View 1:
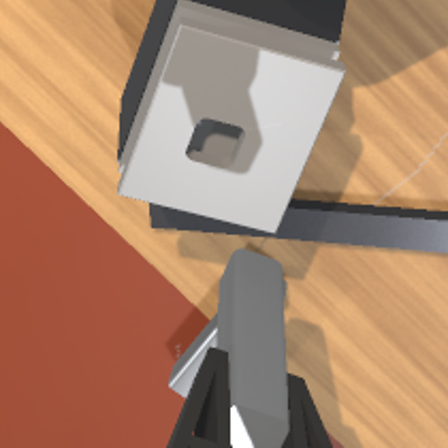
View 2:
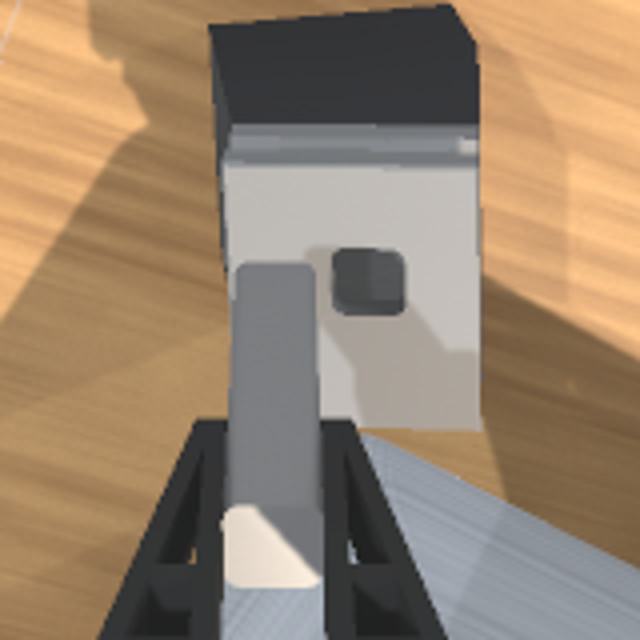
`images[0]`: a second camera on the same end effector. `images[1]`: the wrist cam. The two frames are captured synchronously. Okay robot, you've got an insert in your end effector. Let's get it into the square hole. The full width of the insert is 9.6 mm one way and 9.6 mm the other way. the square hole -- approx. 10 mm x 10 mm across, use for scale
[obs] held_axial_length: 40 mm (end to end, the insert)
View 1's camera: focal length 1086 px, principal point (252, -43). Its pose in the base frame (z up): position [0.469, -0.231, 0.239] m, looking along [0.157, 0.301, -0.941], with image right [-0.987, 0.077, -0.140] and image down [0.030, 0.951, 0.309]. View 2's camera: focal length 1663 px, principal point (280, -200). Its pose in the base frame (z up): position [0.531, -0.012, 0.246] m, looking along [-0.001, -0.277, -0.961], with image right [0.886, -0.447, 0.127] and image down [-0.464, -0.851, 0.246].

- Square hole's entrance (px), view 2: (368, 282)
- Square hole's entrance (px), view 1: (215, 143)
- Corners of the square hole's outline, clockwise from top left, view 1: (199, 116), (248, 129), (231, 170), (183, 158)
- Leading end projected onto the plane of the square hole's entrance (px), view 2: (293, 204)
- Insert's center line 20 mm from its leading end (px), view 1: (250, 347)
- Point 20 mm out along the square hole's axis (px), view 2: (358, 370)
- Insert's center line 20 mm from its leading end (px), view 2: (274, 407)
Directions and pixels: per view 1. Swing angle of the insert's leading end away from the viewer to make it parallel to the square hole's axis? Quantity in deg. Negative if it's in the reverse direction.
-5.4
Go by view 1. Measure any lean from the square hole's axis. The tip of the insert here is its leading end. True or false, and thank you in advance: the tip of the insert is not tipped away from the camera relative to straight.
False
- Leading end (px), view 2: (274, 297)
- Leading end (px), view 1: (250, 275)
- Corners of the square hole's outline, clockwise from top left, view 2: (329, 248), (404, 249), (406, 316), (331, 315)
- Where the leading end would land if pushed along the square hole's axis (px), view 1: (241, 201)
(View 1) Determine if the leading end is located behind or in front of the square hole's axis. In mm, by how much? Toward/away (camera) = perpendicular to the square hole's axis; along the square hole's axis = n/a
14.3 mm behind
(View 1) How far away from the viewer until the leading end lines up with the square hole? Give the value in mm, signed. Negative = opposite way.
-14.3
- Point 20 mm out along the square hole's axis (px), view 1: (221, 204)
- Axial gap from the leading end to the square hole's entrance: 22.6 mm
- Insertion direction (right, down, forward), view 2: [0.11, -0.26, 0.96]
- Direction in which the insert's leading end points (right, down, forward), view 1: [0.00, -0.31, 0.95]
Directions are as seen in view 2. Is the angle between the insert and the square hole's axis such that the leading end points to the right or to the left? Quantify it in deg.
6.5 degrees left
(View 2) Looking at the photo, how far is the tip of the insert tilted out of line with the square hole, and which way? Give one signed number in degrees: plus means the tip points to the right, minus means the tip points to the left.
-6.5°
